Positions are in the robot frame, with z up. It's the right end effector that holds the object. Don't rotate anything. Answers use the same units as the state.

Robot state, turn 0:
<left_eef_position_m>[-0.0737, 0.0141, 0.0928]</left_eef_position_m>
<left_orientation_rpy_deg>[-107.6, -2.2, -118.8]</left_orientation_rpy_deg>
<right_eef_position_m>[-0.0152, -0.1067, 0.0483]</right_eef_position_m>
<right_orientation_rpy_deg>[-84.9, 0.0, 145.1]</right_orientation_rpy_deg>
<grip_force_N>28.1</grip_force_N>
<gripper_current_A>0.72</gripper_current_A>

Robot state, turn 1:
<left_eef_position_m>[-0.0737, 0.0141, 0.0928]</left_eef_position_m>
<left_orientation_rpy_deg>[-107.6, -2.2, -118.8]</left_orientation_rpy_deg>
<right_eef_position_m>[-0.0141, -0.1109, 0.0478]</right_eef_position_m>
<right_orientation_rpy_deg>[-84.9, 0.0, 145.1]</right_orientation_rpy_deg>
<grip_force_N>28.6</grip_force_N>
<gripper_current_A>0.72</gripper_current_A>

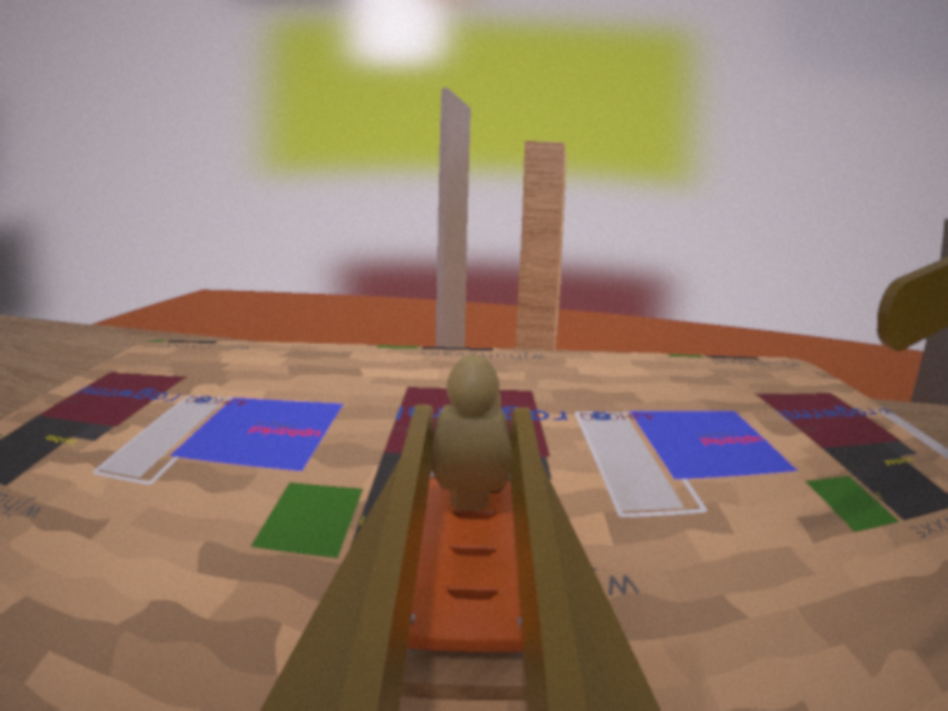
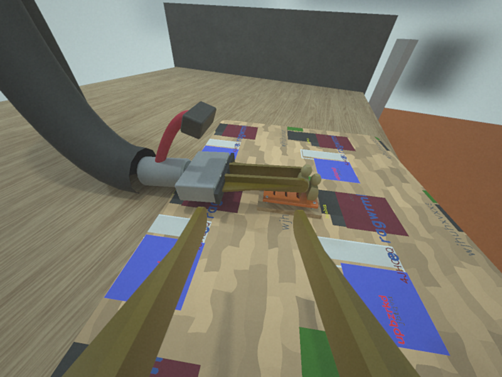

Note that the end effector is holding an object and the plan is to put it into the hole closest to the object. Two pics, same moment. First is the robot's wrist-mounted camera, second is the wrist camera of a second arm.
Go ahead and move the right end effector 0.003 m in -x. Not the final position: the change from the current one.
[-0.0030, 0.0000, 0.0000]
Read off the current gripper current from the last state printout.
0.72 A
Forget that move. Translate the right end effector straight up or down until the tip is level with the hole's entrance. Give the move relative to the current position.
[0.0000, 0.0000, -0.0013]
